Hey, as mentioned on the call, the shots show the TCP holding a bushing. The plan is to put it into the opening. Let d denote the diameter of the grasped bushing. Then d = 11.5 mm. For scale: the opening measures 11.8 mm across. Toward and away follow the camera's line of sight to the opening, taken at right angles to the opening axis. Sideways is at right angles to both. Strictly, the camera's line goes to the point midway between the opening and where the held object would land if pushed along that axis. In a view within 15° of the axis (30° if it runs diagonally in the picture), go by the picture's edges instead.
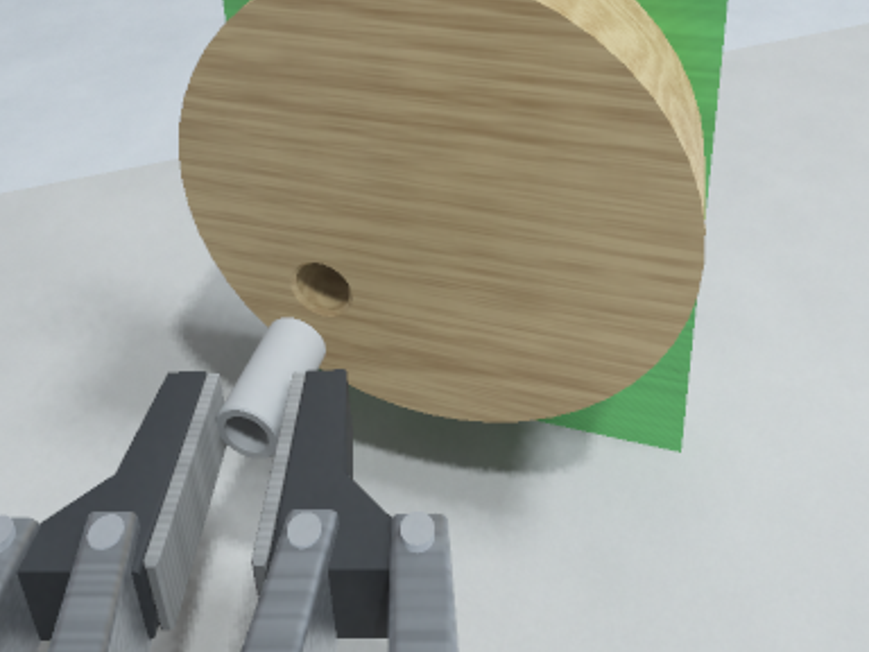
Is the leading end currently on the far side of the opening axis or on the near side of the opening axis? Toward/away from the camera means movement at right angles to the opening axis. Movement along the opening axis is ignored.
near side
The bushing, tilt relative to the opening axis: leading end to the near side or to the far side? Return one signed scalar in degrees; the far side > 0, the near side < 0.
0
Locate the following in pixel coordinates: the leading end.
(296, 342)
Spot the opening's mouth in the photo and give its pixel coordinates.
(321, 289)
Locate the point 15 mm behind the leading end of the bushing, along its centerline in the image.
(259, 411)
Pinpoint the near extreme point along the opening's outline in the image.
(331, 271)
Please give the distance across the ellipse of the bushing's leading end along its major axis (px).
62 px
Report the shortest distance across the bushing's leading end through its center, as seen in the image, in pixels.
42 px
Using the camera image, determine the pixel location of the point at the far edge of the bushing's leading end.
(286, 360)
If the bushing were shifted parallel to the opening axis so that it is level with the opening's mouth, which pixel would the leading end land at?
(328, 286)
